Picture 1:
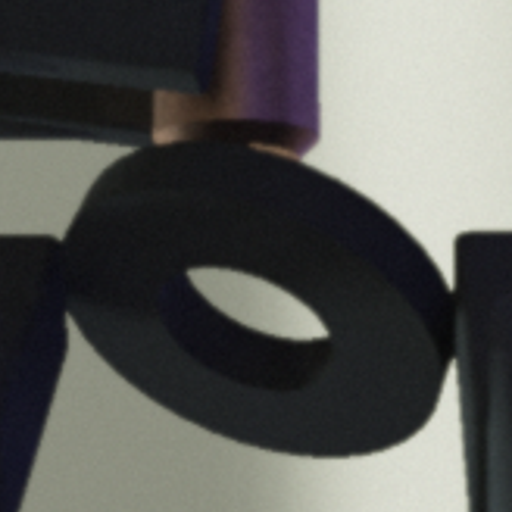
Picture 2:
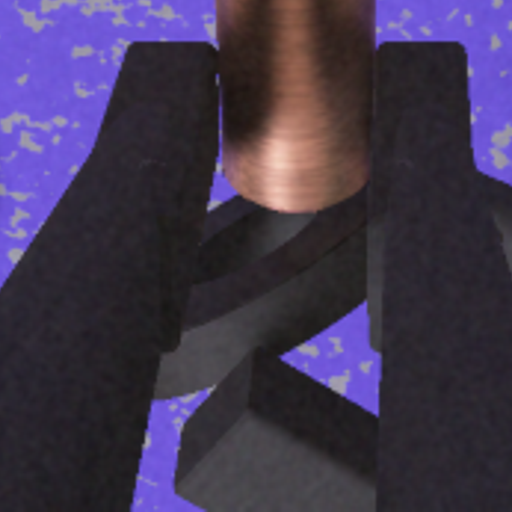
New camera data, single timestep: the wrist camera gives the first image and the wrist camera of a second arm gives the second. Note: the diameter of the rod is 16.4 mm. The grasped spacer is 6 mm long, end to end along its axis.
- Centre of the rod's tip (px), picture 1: (236, 159)
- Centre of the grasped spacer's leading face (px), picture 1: (267, 278)
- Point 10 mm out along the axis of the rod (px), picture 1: (235, 263)
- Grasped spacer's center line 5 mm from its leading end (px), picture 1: (250, 319)
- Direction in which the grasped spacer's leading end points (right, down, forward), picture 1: [0.31, -0.61, 0.73]
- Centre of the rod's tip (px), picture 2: (300, 174)
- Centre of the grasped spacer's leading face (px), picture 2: (250, 237)
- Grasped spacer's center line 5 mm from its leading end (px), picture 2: (270, 277)
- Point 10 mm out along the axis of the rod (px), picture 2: (302, 250)
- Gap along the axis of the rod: 10.5 mm
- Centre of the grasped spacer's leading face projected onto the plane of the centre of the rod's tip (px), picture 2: (247, 158)
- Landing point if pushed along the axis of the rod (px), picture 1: (268, 173)
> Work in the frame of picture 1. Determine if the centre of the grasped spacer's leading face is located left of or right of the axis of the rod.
Right
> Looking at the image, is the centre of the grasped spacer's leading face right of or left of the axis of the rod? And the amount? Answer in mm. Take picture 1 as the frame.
3.1 mm right
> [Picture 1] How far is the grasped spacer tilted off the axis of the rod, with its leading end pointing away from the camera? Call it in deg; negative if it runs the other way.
26
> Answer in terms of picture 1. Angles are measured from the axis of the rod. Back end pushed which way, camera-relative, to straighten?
Away from the camera.
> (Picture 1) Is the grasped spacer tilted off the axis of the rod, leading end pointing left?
No
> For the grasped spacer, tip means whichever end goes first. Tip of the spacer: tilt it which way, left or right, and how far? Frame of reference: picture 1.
19° to the left
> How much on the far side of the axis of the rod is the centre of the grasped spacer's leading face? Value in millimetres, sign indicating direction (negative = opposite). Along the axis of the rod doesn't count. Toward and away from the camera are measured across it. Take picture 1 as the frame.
5.7
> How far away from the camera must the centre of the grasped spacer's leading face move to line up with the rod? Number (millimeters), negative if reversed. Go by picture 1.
-5.7
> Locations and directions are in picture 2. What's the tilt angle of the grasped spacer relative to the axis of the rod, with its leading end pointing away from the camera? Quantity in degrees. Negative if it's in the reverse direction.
22
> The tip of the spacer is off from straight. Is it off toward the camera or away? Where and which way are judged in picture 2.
away
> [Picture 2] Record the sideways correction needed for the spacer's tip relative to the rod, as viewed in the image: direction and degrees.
Right, 24°
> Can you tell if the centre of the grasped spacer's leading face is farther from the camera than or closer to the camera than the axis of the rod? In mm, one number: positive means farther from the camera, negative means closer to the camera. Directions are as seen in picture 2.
3.3
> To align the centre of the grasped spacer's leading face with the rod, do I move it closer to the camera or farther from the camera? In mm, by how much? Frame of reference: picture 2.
3.3 mm closer
